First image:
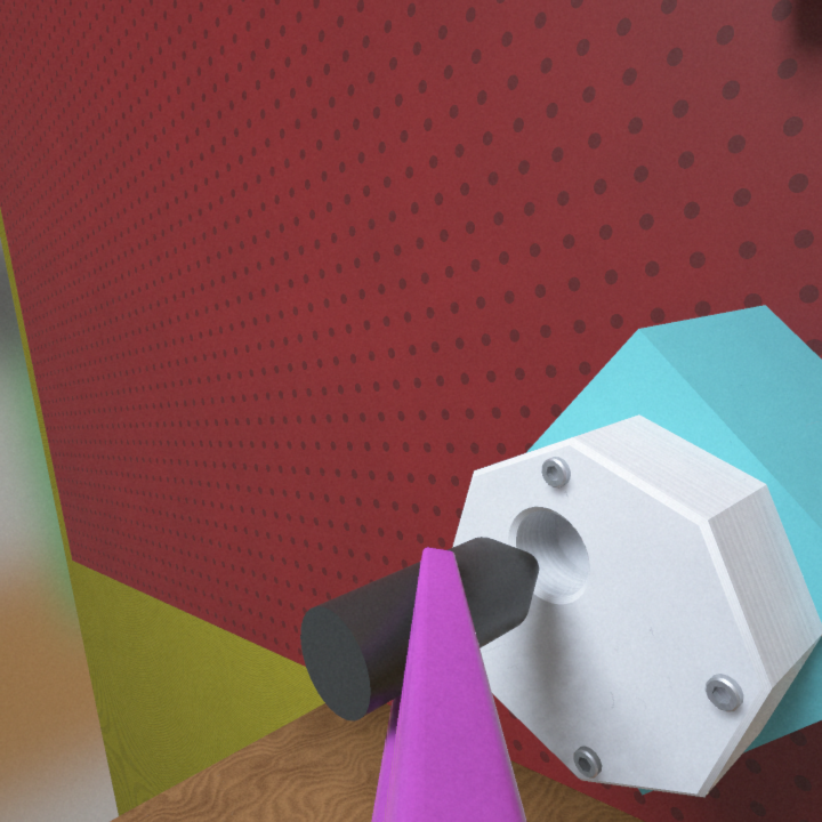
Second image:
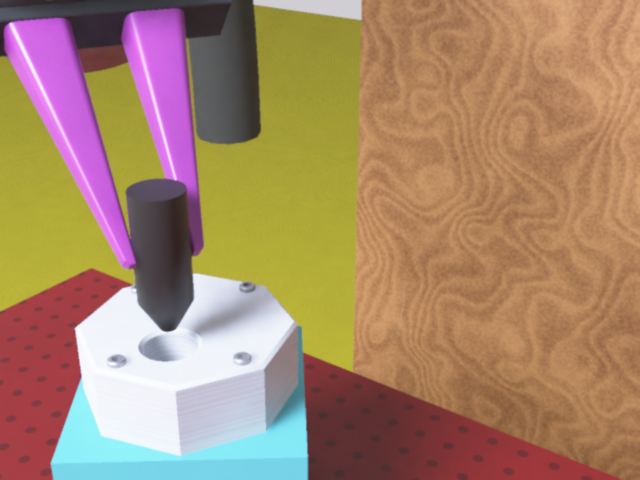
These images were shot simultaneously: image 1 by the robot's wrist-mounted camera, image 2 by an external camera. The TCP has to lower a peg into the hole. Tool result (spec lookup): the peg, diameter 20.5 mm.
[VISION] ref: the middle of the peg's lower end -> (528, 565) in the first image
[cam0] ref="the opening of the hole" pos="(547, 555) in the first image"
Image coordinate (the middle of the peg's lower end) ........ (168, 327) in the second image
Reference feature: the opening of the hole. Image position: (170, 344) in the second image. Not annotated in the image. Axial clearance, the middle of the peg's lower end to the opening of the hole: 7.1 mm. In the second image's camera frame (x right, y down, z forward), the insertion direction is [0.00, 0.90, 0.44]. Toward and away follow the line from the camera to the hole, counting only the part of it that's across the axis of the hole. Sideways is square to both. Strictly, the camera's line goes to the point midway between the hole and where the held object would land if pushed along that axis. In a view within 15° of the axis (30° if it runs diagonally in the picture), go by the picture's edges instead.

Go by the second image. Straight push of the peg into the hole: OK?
Yes. It's lined up and straight, so push it straight in.
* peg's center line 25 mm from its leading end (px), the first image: (451, 603)
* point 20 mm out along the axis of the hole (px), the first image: (490, 584)
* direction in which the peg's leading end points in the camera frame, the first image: [0.74, -0.17, 0.65]
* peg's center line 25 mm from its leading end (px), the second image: (163, 267)
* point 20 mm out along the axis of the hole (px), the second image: (166, 296)
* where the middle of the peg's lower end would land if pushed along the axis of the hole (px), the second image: (170, 344)
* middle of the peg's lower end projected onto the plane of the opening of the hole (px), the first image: (547, 555)
